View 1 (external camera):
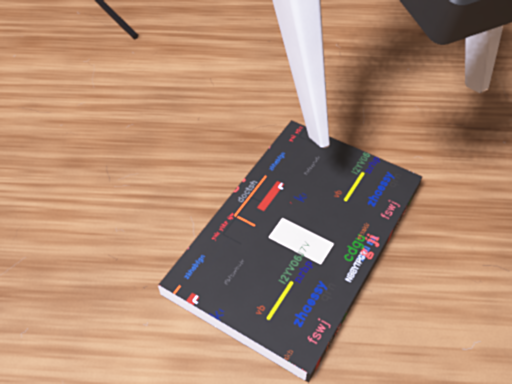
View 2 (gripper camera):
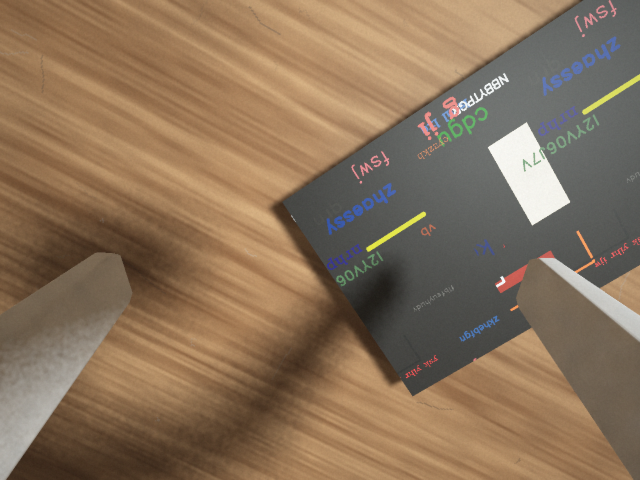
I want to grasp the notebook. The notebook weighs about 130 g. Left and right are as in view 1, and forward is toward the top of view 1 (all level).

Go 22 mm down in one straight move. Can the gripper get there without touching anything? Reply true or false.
true
